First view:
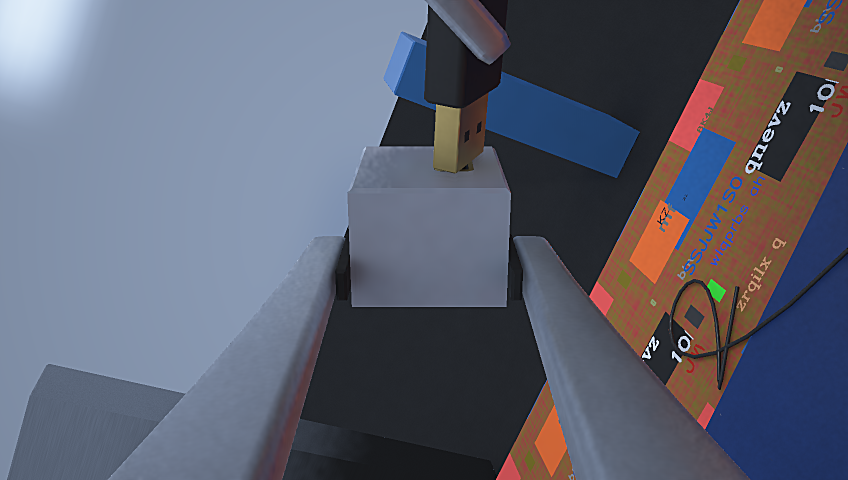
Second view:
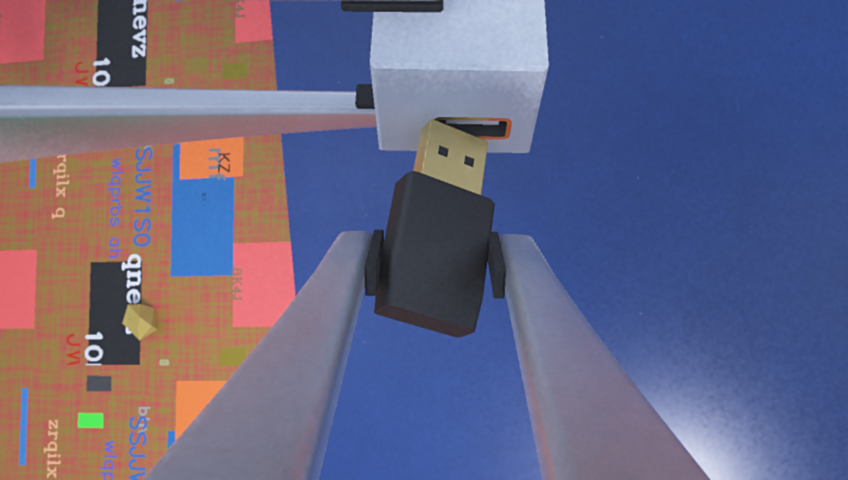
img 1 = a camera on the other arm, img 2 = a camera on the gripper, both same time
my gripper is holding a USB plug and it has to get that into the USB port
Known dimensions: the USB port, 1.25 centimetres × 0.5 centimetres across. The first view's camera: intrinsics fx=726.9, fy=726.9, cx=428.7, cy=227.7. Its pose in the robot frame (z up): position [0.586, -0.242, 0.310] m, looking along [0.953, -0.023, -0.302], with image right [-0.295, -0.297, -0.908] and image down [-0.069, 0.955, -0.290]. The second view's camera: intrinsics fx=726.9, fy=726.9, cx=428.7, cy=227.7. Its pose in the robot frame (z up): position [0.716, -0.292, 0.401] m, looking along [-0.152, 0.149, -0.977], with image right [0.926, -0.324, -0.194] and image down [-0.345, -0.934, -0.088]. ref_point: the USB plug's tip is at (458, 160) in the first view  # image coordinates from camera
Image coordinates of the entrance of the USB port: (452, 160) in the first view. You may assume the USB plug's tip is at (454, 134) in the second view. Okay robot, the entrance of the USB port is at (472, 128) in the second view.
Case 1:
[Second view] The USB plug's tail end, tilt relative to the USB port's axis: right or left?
left

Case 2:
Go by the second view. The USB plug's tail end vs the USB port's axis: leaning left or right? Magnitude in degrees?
left, 7°

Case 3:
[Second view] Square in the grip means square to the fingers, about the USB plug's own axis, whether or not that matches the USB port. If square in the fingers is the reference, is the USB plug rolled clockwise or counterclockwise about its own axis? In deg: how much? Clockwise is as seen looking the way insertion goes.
clockwise, 26°

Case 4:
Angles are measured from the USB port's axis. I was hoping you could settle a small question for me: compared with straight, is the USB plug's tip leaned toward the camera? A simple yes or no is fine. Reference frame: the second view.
Yes

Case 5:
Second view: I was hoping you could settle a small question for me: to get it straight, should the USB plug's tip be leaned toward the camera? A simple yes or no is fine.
No

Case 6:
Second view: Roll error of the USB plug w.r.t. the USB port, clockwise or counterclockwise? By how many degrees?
clockwise, 26°

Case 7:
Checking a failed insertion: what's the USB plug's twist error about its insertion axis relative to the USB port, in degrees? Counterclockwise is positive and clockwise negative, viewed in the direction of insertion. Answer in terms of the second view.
-26°

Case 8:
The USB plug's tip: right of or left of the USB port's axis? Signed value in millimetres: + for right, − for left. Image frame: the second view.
-3.2

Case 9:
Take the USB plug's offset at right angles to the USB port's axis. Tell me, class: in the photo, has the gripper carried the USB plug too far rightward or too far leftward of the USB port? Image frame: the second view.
It has carried it too far leftward.

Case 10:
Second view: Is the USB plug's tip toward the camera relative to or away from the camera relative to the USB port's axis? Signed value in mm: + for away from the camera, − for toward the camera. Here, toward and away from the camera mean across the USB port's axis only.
+0.8

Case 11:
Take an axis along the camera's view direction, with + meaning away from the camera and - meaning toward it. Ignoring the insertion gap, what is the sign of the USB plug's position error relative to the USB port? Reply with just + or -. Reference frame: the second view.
+
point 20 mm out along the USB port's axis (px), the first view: (454, 45)
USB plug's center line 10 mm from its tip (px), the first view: (462, 104)
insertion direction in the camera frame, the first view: [0.00, 0.94, 0.34]
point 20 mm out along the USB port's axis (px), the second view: (472, 224)
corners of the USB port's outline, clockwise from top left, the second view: (438, 119), (507, 120), (505, 136), (437, 135)
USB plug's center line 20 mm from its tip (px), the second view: (439, 232)
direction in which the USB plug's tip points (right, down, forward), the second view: [0.15, -0.90, 0.41]
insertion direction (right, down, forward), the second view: [0.02, -0.89, 0.46]
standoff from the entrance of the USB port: 0.9 mm
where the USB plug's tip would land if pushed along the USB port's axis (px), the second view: (454, 130)
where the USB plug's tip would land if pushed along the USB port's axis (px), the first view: (458, 165)

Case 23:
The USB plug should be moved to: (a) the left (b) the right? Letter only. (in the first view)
a

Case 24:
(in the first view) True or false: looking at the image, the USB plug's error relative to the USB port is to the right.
True
